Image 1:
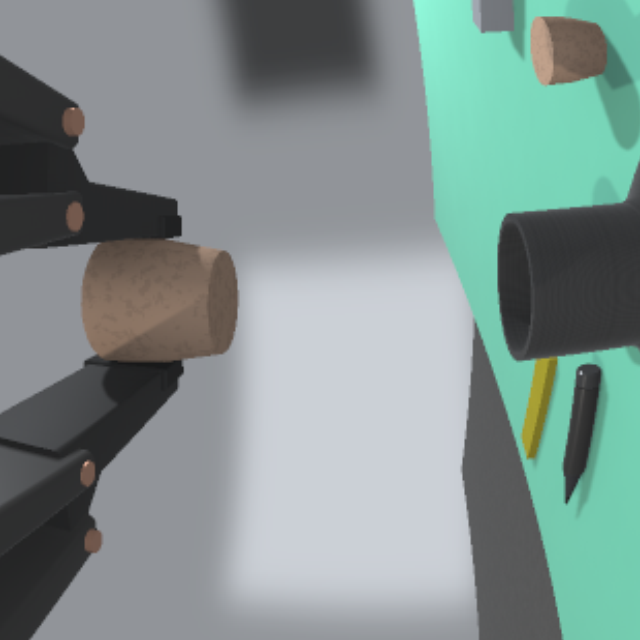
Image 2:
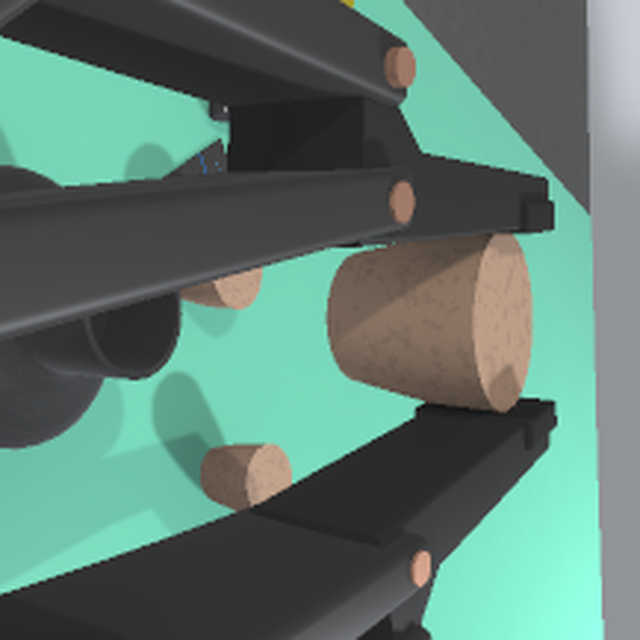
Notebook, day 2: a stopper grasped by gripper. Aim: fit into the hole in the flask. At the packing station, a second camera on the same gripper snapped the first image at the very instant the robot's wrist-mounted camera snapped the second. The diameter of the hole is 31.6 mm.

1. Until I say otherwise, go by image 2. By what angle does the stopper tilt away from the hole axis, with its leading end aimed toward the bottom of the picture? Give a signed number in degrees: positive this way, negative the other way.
-3
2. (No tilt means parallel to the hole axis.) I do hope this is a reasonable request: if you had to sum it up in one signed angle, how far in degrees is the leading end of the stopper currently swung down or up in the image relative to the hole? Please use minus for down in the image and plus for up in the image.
+3°
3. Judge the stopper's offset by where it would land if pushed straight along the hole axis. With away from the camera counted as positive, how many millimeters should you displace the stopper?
4 mm
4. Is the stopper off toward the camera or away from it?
toward
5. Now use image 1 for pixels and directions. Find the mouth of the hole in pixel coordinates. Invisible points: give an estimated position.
[513, 287]
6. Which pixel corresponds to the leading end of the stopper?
[224, 302]
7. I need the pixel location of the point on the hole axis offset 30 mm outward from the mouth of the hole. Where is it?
[391, 297]
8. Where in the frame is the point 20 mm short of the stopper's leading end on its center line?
[149, 300]
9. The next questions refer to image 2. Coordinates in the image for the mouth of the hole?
[135, 309]
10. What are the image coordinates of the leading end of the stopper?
[360, 316]
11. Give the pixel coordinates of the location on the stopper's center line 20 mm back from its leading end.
[453, 319]
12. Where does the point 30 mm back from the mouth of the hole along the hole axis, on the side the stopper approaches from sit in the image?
[221, 308]
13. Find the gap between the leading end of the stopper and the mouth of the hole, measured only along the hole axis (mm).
70
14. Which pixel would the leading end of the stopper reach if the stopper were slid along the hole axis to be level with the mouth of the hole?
[124, 317]
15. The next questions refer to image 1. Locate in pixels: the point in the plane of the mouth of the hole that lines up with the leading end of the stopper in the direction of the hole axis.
[517, 283]
